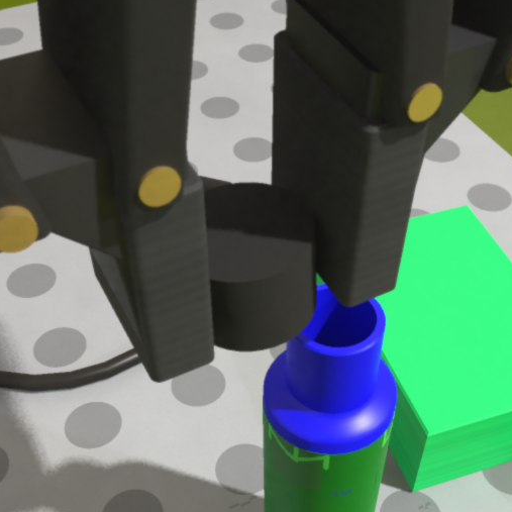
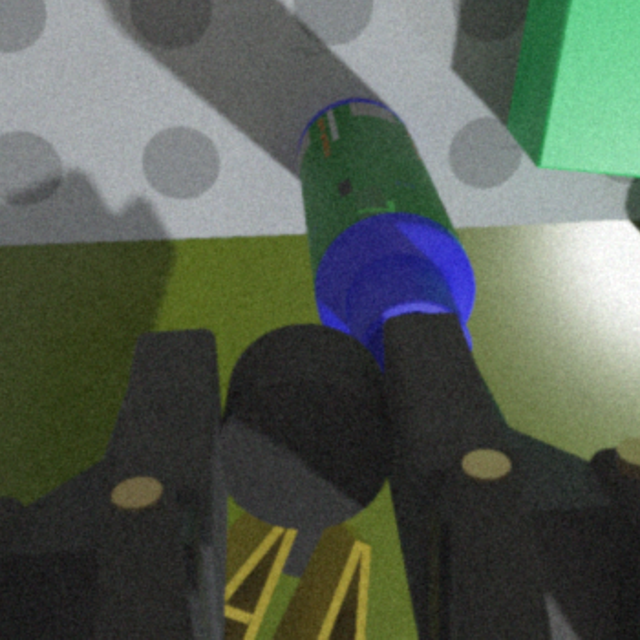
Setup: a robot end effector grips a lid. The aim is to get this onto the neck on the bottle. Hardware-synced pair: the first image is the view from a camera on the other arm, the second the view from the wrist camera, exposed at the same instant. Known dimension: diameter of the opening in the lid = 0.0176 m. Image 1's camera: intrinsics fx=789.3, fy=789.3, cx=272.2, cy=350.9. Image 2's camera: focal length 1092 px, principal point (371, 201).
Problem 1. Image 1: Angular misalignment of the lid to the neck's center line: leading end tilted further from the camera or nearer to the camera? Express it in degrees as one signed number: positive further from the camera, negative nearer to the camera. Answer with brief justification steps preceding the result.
If it were straight, the lid would be seen about 44° from end-on
It's seen about 43° from end-on
Its rear end leans 44 - 43 = 1° nearer to the camera, so its leading end points further from the camera
Answer: 1

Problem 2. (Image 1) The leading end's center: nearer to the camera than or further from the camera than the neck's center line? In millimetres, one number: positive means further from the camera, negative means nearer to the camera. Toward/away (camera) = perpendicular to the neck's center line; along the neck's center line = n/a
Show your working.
Image 1: leading end at (250, 301), neck at (336, 316)
Image 2: leading end at (307, 393), neck at (413, 355)
Let g be the gap along the axis, d the offset away from image 1's camera, and s the offset to the right in image 1
s ≈ -14.0 mm
In image 1 it looks 1.2 mm out along the axis: 0.68 g + 0.73 d + 0.06 s = 1.2
In image 2 it looks 0.9 mm out along the axis: 0.49 g - 0.63 d + 0.61 s = 0.9
Solving: g = 10.4 mm, d = -6.9 mm
Answer: -6.9

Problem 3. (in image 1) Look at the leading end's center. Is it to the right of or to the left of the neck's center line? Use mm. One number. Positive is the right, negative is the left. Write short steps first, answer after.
Leading end at (250, 301), neck at (336, 316)
Gap along the axis ≈ 10.3 mm
Pushed straight on, it lands at (252, 344)
Its miss has a component of 83.4 px to the left
Scale that way ≈ 5.97 px/mm
Offset = 83.4 / 5.97 = 14.0 mm
Answer: -14.0

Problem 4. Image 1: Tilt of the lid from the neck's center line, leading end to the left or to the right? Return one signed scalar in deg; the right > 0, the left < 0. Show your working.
Leading end at (250, 301)
10 mm back along its center line: (244, 254)
If it were straight, that would be at (249, 253)
The difference has a component of 4.4 px to the left
At about 6.88 px/mm, that's 4.4 / 6.88 = 0.6 mm
Its rear end leans asin(0.6 / 10) = 3° that way, so its leading end points to the right
Answer: 3
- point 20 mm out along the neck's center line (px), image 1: (344, 226)
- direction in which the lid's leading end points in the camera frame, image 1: [0.06, 0.63, 0.78]
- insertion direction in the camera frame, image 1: [0.00, 0.64, 0.76]
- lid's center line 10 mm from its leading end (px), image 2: (305, 434)
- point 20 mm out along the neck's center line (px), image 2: (436, 432)
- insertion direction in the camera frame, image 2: [-0.10, -0.35, 0.93]
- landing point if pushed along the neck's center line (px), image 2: (303, 355)
